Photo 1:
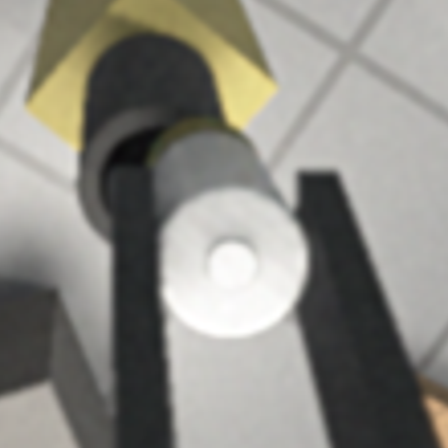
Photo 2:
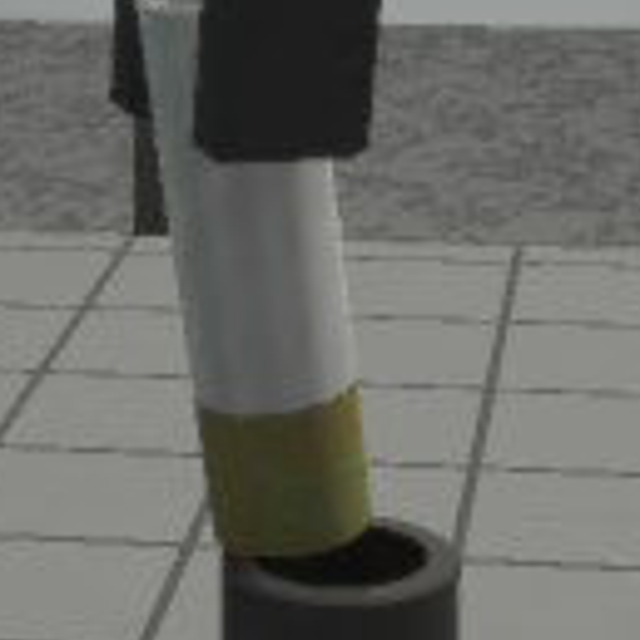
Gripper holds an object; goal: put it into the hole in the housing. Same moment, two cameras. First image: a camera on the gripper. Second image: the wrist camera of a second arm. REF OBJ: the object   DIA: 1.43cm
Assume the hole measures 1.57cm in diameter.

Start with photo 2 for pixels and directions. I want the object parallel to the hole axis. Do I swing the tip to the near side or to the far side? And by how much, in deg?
4° to the near side
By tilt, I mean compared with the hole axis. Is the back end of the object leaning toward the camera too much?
Yes
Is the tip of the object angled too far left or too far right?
Too far right
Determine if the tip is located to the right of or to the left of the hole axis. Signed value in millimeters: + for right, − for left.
-4.2
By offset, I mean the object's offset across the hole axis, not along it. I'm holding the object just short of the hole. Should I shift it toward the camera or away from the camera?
I should shift it toward the camera.
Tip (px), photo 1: (204, 172)
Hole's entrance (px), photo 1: (159, 184)
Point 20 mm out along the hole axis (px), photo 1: (164, 239)
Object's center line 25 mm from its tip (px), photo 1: (216, 211)
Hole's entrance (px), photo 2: (339, 554)
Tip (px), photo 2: (292, 525)
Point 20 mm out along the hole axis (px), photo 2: (342, 339)
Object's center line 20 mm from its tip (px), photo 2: (266, 319)
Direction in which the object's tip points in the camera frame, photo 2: [0.16, 0.88, 0.44]
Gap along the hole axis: 1.0 mm
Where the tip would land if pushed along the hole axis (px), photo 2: (292, 536)
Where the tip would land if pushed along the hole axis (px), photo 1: (204, 170)
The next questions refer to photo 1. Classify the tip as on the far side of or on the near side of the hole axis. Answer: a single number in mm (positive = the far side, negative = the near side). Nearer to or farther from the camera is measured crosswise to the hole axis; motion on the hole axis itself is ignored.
-1.0
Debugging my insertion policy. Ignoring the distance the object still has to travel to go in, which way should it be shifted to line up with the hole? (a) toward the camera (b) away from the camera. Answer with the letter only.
b
